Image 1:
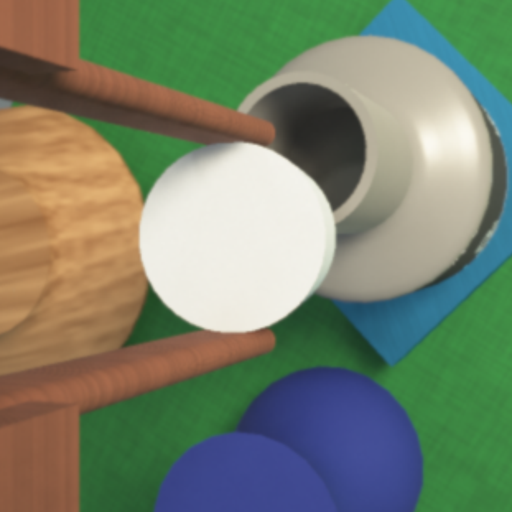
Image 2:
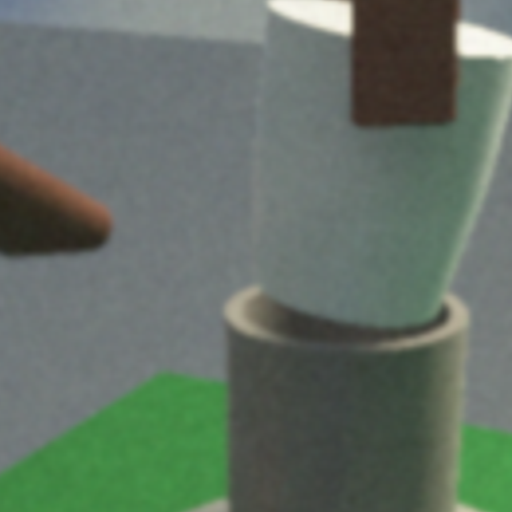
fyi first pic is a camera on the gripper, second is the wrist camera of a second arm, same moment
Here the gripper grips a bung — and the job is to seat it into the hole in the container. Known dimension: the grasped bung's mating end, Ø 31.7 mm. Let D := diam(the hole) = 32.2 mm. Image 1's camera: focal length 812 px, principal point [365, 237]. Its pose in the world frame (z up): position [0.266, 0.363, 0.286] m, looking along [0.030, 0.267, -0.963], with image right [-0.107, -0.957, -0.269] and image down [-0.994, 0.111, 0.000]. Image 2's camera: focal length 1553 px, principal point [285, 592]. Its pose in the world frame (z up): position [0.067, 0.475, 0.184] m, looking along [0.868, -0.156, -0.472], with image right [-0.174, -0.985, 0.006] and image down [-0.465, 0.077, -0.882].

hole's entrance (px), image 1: [299, 152]
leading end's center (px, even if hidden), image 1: [276, 236]
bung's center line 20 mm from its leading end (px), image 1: [253, 236]
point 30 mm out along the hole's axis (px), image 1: [245, 137]
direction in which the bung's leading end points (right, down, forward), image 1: [0.11, 0.00, 0.99]
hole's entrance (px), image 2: [346, 310]
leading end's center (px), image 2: [346, 293]
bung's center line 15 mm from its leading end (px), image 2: [366, 187]
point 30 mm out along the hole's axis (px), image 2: [351, 108]
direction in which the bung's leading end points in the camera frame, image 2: [-0.16, 0.87, 0.46]
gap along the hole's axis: 8.6 mm
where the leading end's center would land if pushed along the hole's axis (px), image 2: [344, 352]
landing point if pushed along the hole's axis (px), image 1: [290, 236]

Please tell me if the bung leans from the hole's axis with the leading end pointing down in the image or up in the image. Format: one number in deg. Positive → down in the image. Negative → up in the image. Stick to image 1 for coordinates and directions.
1.1

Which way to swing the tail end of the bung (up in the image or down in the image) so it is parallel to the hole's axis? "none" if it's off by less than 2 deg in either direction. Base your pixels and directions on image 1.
none

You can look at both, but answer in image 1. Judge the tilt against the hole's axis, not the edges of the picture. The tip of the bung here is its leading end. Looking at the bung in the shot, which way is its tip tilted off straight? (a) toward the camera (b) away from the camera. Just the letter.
b

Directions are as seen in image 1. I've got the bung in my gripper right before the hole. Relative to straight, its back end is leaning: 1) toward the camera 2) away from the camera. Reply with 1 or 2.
1
